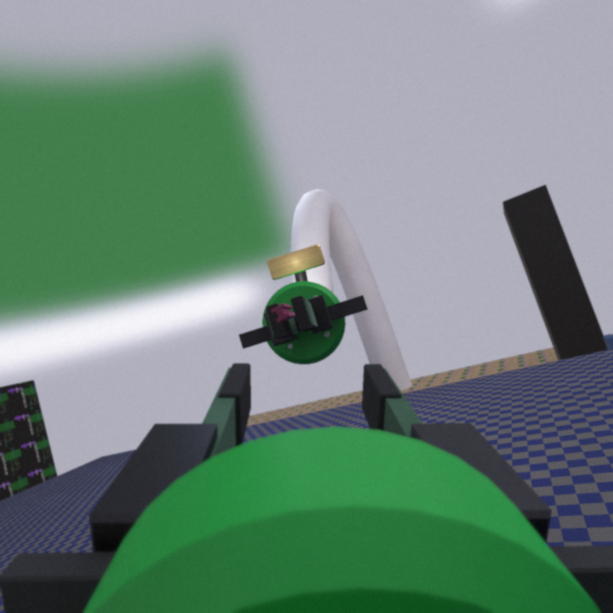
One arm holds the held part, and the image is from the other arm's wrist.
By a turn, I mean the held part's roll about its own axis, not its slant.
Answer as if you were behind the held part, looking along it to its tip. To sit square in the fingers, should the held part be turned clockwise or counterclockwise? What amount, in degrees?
Counterclockwise, 11°
